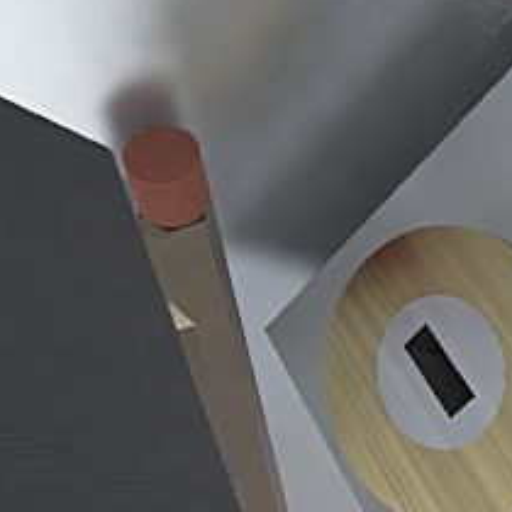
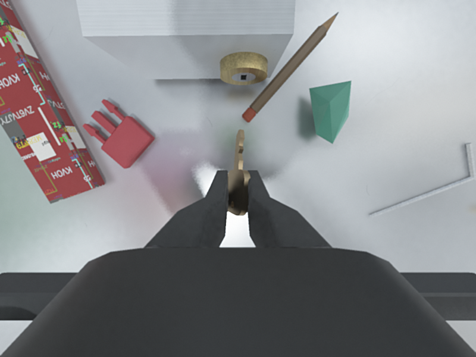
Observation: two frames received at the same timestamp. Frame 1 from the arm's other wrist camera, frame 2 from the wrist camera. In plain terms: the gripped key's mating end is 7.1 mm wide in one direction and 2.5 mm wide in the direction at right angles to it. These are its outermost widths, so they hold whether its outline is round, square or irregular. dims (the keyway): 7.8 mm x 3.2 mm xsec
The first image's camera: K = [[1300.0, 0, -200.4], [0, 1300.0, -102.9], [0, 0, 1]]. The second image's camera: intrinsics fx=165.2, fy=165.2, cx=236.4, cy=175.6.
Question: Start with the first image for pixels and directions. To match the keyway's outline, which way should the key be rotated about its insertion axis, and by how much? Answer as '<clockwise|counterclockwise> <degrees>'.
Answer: counterclockwise 24.2

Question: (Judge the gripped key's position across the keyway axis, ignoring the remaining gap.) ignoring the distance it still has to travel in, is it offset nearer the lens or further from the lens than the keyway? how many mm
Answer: nearer the lens, 1.3 mm

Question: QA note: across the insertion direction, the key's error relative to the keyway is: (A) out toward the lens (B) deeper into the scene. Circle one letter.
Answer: A

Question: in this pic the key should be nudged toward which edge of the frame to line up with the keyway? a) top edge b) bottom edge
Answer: b

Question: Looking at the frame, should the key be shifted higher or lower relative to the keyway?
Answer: Lower

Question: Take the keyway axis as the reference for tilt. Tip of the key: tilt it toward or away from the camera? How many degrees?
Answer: Toward, 14.8°

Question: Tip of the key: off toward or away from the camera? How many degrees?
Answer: Away, 14.8°

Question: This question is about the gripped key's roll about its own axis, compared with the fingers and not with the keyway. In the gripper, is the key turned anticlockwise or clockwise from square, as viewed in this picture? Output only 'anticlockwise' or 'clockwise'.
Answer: clockwise

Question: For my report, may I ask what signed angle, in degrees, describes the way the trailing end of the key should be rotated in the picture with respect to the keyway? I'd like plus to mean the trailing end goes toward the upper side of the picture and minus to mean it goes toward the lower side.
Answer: +5.3°

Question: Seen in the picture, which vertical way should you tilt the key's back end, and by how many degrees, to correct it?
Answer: Up, 5.3°

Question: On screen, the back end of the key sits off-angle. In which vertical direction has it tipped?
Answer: Down
